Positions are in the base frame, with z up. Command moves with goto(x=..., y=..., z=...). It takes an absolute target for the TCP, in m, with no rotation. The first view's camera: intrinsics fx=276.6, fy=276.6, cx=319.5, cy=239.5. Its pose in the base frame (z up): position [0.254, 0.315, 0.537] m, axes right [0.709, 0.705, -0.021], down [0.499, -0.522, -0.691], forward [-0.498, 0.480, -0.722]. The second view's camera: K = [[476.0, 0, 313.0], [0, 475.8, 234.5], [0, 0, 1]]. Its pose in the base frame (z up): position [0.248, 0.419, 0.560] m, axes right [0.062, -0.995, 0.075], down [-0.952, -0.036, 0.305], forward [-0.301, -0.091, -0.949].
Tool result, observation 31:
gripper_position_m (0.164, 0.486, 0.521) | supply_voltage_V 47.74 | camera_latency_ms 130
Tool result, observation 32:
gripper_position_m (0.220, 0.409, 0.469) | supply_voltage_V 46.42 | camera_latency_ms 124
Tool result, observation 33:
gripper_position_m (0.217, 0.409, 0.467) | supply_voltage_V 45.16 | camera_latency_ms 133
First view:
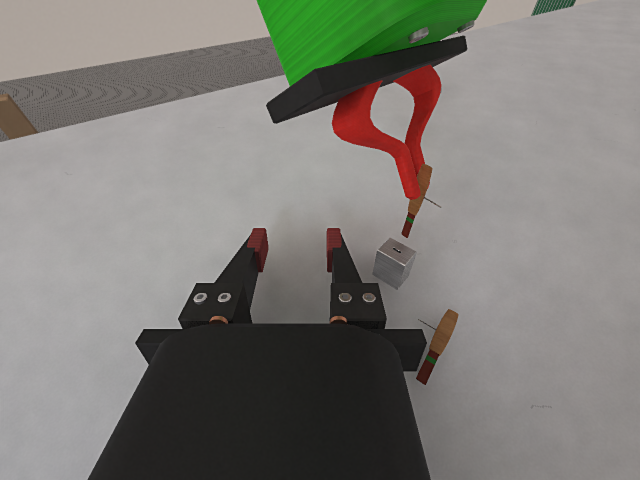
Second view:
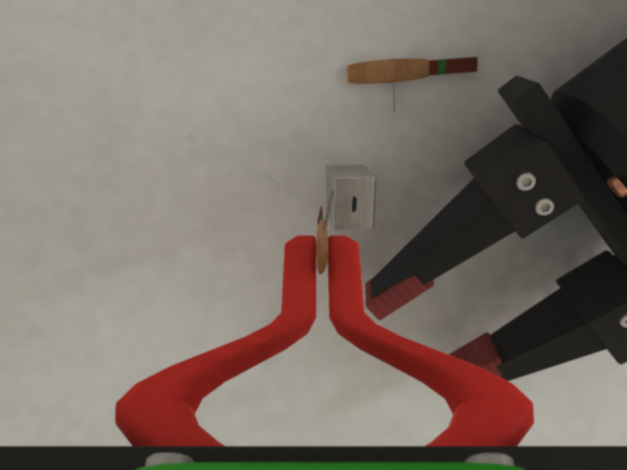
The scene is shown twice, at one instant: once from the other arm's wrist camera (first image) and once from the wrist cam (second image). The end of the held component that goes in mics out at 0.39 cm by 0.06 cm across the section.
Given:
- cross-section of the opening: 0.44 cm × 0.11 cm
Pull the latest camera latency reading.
133 ms

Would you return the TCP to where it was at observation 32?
goto(x=0.220, y=0.409, z=0.469)
